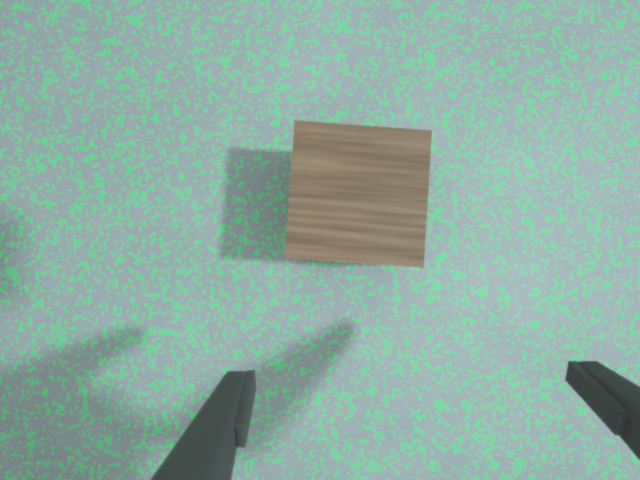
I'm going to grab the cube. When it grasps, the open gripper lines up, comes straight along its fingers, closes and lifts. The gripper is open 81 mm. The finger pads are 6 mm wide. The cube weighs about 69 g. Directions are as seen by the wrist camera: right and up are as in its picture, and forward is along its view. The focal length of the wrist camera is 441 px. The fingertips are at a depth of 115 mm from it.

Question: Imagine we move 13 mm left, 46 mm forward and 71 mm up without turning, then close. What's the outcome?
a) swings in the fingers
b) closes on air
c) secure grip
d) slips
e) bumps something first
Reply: c
